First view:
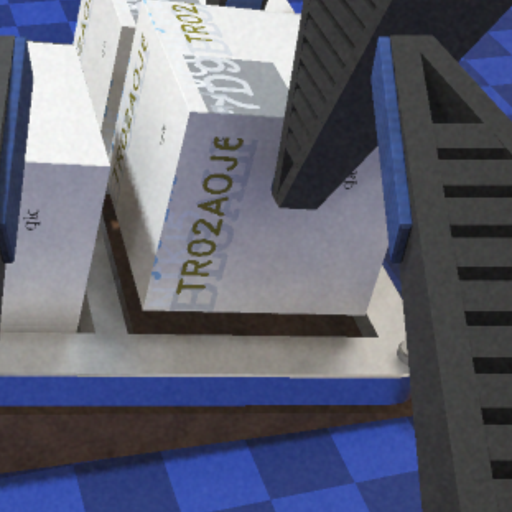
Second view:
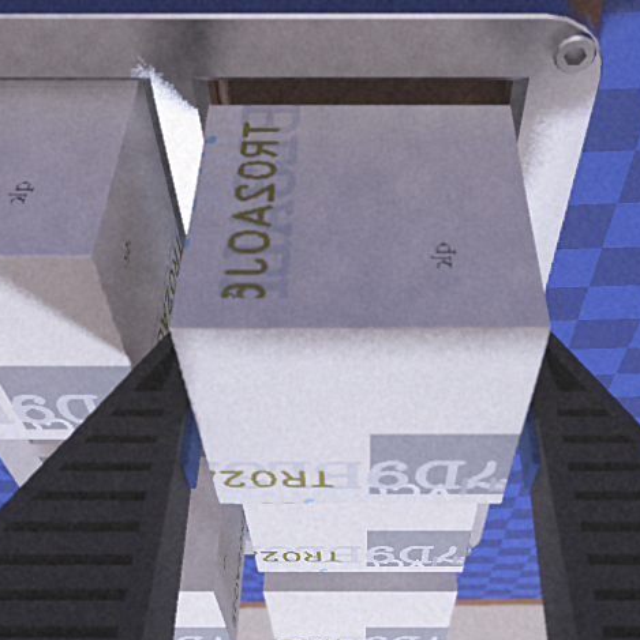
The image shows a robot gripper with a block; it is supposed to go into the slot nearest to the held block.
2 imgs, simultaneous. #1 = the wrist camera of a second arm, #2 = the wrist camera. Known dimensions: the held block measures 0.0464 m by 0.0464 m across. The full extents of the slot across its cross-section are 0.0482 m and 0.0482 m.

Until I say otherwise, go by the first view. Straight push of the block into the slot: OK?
Yes. It's lined up and straight, so slide it straight in.
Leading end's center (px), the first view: (228, 242)
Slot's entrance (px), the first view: (225, 254)
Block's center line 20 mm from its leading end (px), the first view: (249, 163)
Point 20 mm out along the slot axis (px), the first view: (245, 175)
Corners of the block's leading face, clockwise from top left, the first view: (105, 176), (298, 186), (365, 315), (142, 311)
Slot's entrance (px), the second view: (360, 201)
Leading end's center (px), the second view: (359, 214)
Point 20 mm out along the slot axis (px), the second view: (360, 286)
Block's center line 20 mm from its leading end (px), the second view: (360, 300)
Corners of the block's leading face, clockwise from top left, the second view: (209, 105), (509, 104), (477, 299), (242, 299)
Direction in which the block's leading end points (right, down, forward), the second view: [0.00, -0.78, 0.62]
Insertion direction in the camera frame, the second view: [0.00, -0.78, 0.62]
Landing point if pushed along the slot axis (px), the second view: (359, 201)
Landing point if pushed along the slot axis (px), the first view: (225, 254)
